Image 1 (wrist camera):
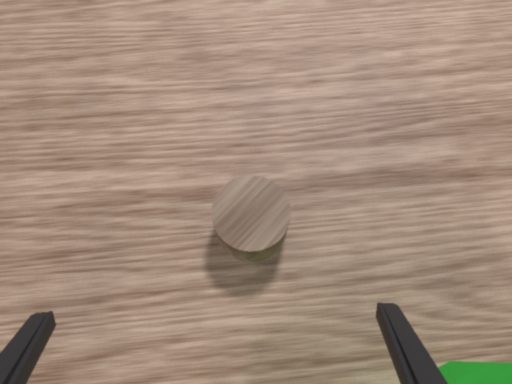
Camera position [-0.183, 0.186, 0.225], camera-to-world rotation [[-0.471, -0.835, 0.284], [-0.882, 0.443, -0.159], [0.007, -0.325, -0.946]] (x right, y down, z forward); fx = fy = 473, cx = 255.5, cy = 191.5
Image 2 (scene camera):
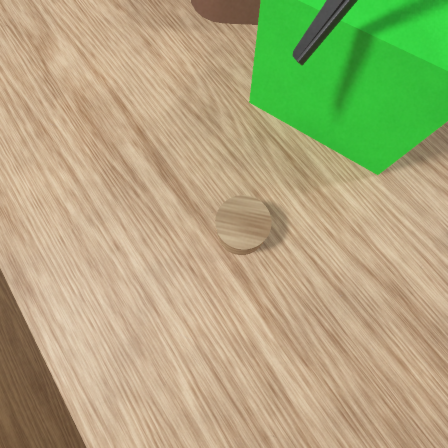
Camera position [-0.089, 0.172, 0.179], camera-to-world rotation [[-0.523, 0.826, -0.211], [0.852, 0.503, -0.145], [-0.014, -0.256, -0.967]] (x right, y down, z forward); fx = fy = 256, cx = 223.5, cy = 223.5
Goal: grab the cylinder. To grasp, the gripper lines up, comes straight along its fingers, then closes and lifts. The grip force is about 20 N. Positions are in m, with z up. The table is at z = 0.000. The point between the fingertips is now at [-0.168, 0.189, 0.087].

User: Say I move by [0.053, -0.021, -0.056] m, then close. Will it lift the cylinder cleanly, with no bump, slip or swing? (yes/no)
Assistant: no

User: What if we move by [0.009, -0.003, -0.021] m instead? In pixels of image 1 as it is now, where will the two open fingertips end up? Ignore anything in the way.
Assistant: [78, 295] and [352, 288]
